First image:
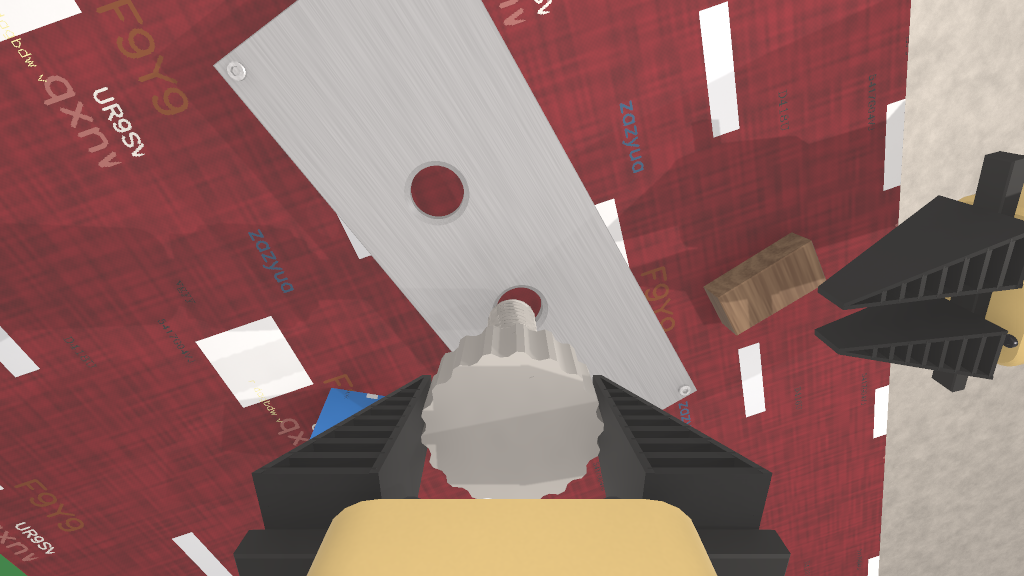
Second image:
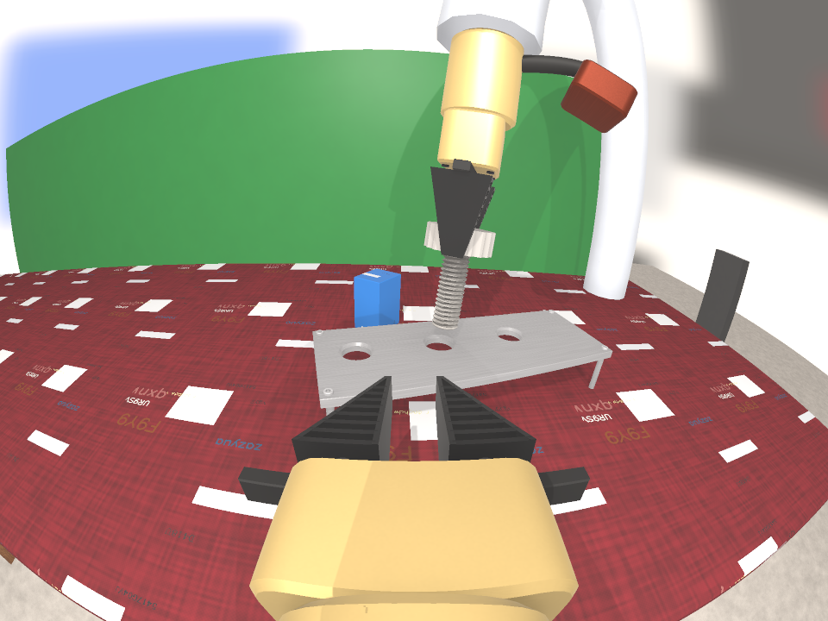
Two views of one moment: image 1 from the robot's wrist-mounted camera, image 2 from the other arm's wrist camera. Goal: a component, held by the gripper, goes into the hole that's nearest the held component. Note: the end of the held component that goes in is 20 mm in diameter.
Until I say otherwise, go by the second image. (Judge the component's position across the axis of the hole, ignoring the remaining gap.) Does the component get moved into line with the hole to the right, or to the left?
left
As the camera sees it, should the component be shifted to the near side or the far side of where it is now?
the near side
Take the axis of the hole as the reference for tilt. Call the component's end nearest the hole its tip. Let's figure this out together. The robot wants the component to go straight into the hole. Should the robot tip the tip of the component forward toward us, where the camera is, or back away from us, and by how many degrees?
Back away from us, 6 degrees.
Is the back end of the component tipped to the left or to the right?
right
